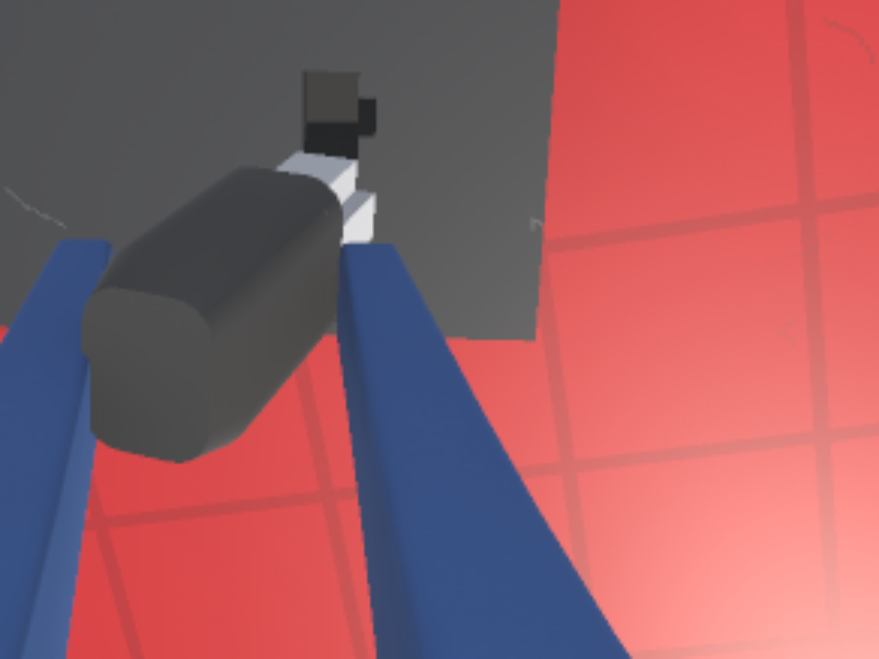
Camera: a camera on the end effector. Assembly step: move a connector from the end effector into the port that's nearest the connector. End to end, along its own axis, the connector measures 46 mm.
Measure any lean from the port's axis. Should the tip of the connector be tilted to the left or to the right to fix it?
The tip should be tilted to the left.
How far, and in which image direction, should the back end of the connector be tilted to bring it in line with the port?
17° to the right
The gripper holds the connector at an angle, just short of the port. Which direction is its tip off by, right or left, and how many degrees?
Right, 17 degrees
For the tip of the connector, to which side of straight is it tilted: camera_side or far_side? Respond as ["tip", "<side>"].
["tip", "far_side"]
